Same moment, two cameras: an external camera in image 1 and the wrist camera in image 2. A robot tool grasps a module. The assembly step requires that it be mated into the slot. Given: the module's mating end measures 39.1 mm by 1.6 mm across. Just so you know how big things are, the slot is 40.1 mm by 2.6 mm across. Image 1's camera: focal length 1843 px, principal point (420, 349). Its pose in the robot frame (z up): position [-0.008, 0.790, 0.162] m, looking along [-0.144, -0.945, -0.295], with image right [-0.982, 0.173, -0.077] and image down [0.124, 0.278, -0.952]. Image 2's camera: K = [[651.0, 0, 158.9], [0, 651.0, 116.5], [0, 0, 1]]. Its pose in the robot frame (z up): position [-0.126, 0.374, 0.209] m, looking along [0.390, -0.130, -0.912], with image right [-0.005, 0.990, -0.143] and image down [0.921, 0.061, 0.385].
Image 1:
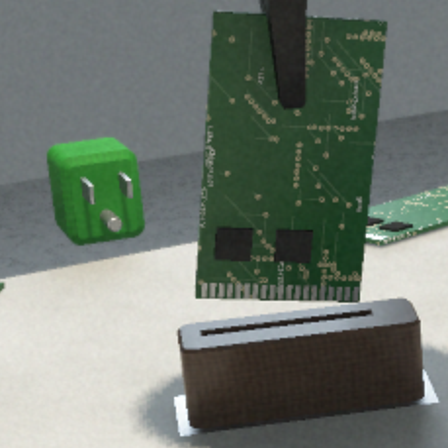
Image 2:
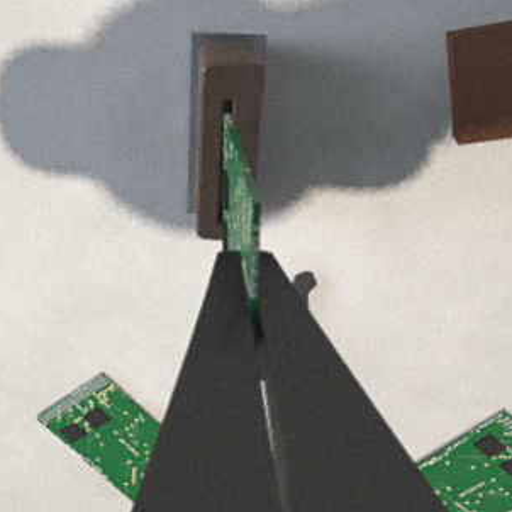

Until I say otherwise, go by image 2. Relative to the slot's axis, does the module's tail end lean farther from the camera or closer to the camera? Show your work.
Tip at (226, 181)
50 mm back along its center line: (244, 261)
If it were straight, that would be at (241, 296)
The difference has a component of 32.3 px closer to the camera
At about 3.98 px/mm, that's 32.3 / 3.98 = 8.1 mm
Its tail end leans asin(8.1 / 50) = 9° that way, so its tip points farther from the camera
Final answer: closer
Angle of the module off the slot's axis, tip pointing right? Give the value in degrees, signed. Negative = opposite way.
-2
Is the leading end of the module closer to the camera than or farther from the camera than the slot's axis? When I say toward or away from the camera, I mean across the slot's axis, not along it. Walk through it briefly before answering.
Image 2: tip at (226, 181), slot at (225, 165)
Image 1: tip at (277, 299), slot at (287, 322)
Let g be the gap along the axis, d the offset away from image 2's camera, and s the offset to the right in image 2
s ≈ -0.2 mm
In image 2 it looks 4.3 mm out along the axis: 0.46 g + 0.89 d = 4.3
In image 1 it looks 5.6 mm out along the axis: 0.92 g - 0.09 d - 0.37 s = 5.6
Solving: g = 6.2 mm, d = 1.6 mm
Final answer: farther
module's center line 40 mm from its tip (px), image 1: (291, 135)
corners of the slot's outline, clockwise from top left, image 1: (202, 330), (369, 310), (371, 314), (203, 335)
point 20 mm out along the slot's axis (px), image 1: (279, 243)
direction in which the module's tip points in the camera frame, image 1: [-0.11, 0.92, 0.37]
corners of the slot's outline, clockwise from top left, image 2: (223, 100), (233, 100), (226, 225), (217, 225)
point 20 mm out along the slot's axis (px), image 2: (230, 201)
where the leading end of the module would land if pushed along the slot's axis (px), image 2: (225, 171)
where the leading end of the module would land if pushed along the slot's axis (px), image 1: (279, 323)
